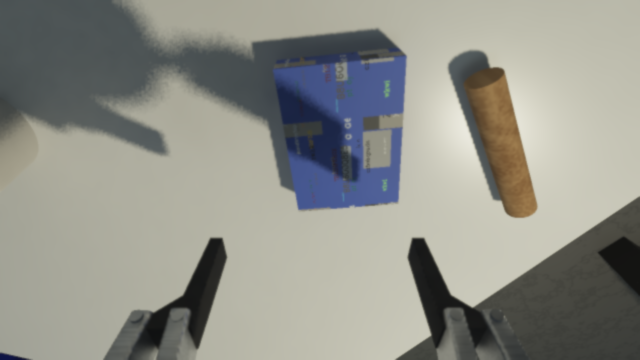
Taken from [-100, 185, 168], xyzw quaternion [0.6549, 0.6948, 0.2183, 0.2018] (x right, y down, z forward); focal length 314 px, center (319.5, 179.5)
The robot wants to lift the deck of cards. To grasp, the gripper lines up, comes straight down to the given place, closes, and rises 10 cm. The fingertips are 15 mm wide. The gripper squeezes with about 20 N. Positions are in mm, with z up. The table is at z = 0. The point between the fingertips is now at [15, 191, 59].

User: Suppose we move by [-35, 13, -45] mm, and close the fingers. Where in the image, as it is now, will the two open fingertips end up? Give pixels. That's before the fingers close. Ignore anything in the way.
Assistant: [261, 142] and [426, 142]

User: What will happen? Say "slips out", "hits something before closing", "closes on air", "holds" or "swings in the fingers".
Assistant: holds
